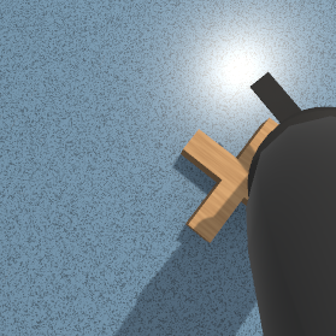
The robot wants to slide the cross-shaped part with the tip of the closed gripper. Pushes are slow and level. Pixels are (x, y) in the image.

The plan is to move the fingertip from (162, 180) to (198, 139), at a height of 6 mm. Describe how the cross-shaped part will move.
It slides, and turns clockwise by about 20° (seen from above).
